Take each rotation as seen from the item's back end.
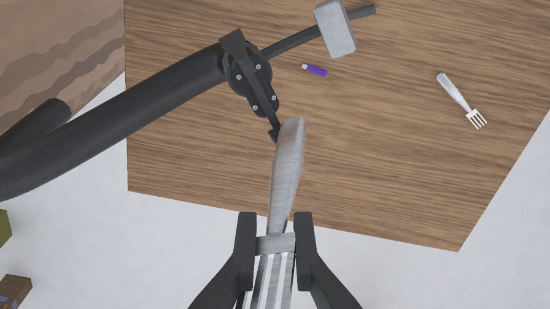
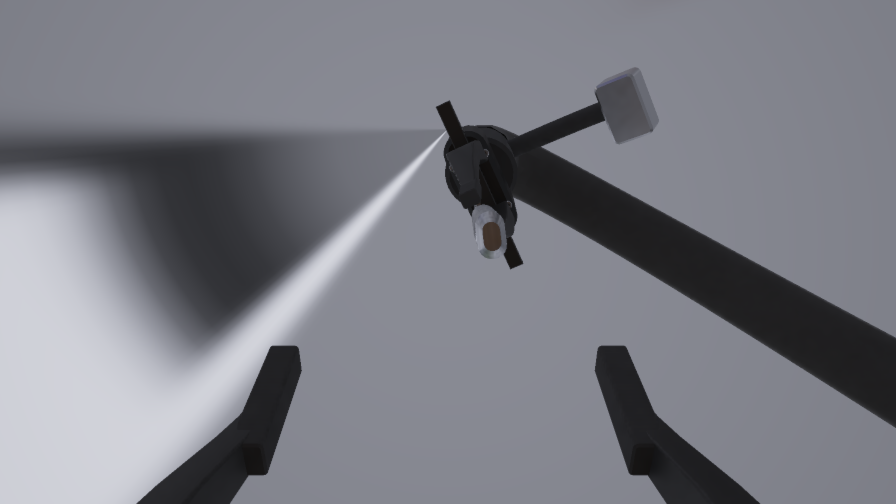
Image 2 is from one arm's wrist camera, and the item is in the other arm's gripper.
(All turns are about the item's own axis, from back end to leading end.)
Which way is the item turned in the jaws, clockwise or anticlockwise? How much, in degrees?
anticlockwise, 17.6°
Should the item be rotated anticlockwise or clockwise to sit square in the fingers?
clockwise
